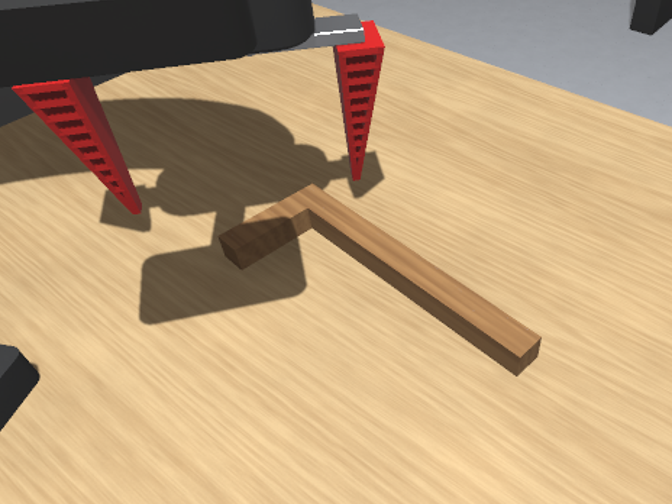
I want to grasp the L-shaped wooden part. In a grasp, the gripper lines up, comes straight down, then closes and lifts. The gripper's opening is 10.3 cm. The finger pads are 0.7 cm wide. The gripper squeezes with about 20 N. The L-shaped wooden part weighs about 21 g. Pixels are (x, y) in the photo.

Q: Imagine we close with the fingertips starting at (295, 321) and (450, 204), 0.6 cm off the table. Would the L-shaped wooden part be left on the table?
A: No
